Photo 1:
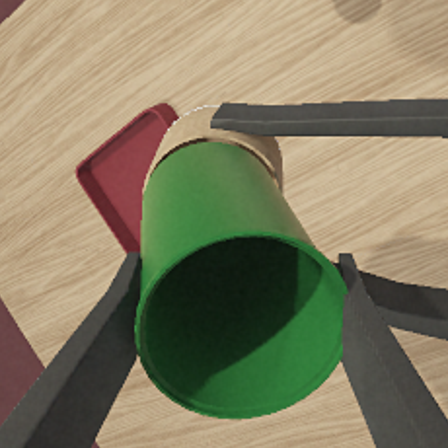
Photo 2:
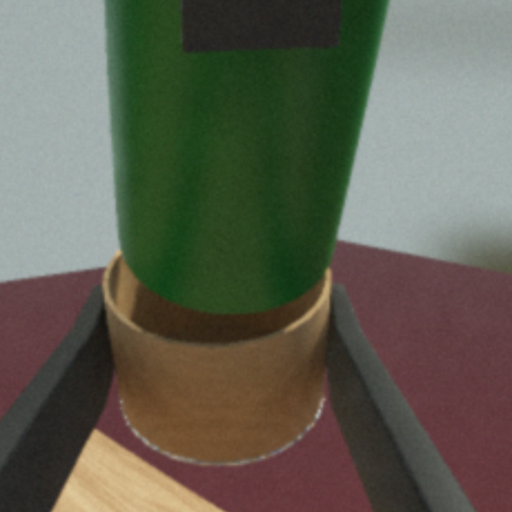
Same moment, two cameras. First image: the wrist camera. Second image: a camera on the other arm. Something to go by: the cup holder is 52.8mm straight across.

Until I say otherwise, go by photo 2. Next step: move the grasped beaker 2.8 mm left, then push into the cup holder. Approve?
No. Swing the grasped beaker's rear end 4° left and 11° to the far side, pivoting on its leading end. Then make that move, and slide it straight in.
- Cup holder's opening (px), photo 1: (212, 201)
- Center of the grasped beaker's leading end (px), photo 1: (209, 207)
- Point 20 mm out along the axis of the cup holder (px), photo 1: (208, 224)
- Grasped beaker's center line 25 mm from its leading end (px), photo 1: (217, 233)
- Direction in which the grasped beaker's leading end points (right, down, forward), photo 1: [-0.23, -0.38, 0.90]
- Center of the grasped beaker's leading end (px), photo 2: (226, 233)
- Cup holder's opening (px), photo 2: (216, 273)
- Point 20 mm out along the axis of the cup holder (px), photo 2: (213, 201)
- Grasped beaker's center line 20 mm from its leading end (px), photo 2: (231, 165)
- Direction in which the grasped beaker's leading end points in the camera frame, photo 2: [-0.10, 0.72, 0.69]
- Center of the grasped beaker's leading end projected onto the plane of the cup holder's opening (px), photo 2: (228, 273)
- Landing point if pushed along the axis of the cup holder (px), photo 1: (212, 194)

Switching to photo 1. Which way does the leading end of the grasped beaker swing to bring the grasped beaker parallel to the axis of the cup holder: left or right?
Right

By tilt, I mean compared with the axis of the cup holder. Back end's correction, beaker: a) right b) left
b
